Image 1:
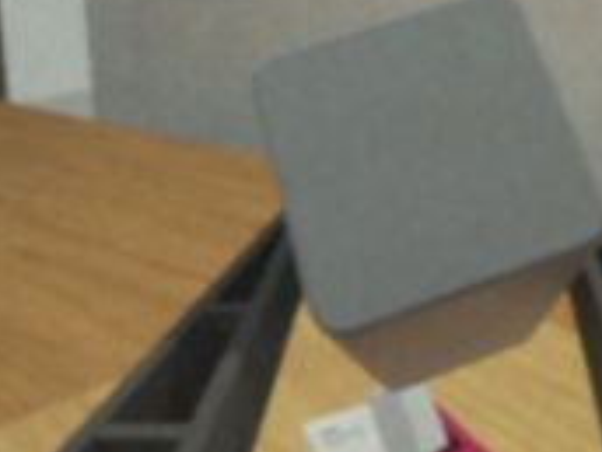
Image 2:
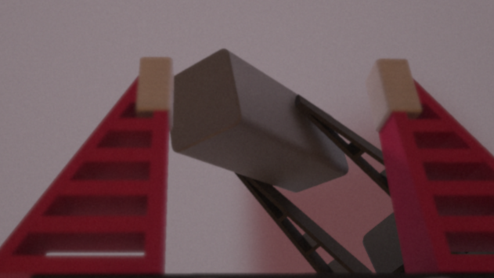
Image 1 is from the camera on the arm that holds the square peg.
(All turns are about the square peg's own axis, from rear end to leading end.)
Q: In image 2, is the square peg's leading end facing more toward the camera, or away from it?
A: toward
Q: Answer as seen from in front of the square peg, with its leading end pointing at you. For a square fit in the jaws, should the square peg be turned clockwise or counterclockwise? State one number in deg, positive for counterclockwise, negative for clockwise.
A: 19.6
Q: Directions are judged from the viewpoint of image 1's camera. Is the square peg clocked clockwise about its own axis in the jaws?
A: no
